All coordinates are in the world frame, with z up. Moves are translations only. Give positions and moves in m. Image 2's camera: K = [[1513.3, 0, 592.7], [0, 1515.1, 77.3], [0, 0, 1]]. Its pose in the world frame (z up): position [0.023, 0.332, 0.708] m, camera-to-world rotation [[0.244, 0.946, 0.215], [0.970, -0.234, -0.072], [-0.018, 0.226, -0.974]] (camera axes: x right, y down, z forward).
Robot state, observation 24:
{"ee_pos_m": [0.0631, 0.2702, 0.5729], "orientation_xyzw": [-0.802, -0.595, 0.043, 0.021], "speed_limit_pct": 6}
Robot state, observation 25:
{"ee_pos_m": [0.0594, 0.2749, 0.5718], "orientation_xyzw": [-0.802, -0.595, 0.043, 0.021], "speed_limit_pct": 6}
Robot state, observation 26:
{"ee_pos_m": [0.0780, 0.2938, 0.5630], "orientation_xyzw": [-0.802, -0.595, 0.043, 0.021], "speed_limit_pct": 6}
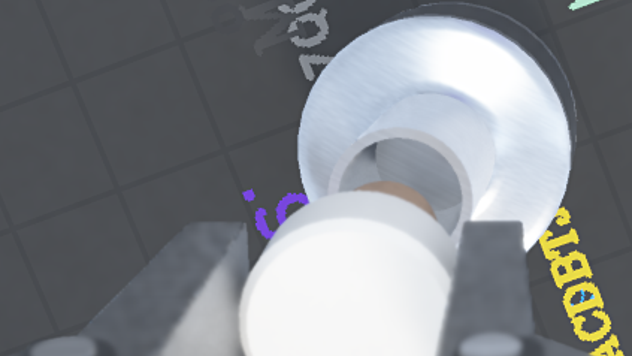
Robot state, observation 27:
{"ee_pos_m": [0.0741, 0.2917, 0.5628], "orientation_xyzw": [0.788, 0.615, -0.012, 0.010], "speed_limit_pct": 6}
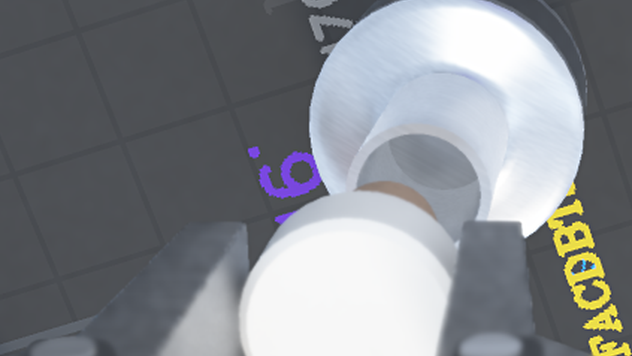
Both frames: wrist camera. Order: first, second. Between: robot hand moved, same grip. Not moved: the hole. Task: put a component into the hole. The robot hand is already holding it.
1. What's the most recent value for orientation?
[0.788, 0.615, -0.012, 0.010]
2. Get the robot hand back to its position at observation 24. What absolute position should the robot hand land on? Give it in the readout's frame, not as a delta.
[0.0631, 0.2702, 0.5729]
